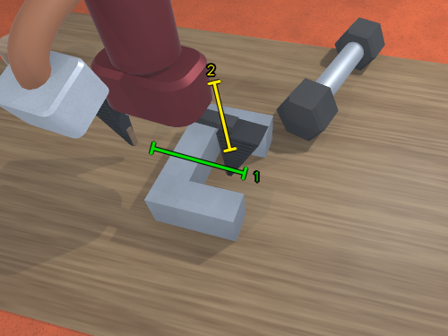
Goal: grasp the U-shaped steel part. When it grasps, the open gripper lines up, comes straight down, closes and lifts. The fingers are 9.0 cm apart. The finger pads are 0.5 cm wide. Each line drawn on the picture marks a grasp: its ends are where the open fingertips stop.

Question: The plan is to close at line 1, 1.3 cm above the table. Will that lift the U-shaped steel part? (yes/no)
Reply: yes
